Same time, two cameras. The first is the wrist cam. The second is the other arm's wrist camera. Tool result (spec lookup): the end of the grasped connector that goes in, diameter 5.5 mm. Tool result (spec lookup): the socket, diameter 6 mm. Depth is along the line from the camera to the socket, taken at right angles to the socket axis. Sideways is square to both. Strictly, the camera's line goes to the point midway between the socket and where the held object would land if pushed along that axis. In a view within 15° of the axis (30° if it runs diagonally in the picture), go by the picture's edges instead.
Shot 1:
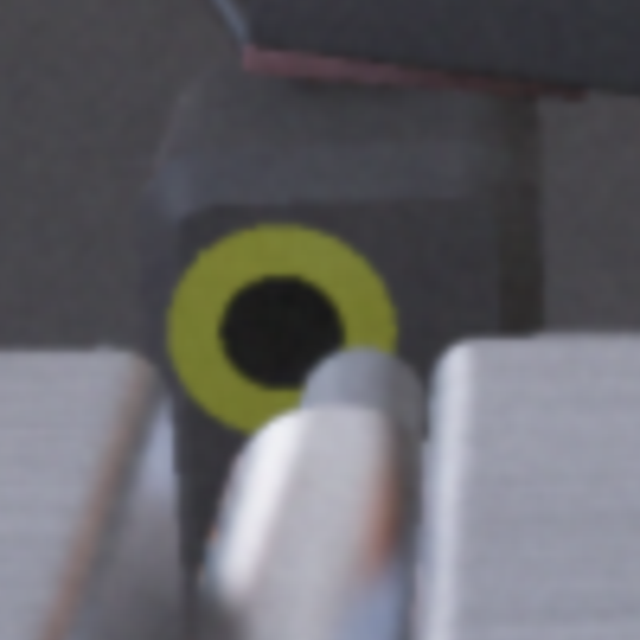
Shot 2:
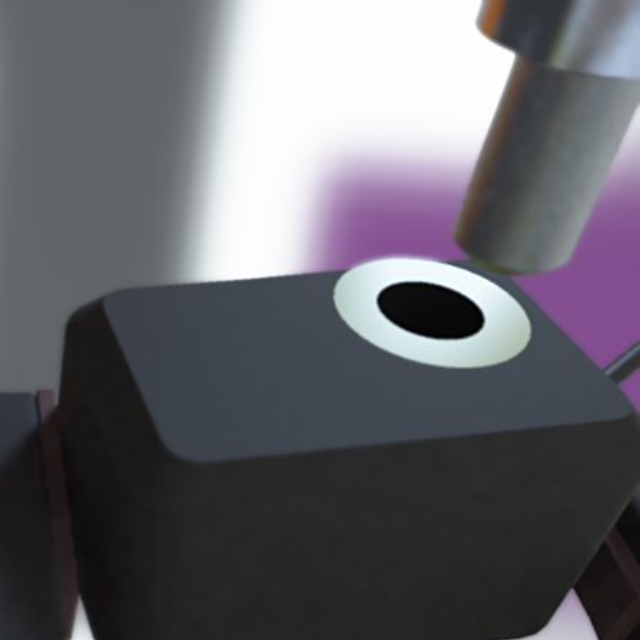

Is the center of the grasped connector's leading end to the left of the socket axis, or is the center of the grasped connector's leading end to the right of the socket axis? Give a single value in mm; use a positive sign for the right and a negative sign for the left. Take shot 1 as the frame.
4.3
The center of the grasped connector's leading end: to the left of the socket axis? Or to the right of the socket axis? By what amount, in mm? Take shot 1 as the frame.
Right, 4.3 mm
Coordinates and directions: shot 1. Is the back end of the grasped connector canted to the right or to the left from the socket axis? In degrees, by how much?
Left, 2°
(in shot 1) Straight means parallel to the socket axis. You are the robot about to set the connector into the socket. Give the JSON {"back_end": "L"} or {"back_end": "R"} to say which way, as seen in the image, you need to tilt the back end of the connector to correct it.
{"back_end": "R"}
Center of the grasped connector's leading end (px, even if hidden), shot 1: (366,397)
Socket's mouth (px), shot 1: (282,332)
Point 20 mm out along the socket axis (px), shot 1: (237,537)
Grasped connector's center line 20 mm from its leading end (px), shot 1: (317,628)
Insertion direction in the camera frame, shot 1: [-0.01, -0.24, 0.97]
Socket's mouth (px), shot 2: (429,310)
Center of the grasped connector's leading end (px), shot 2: (504,256)
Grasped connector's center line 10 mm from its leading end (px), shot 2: (584,58)
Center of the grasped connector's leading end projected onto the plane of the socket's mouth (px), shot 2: (460,356)
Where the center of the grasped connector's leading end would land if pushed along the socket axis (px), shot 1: (374,338)
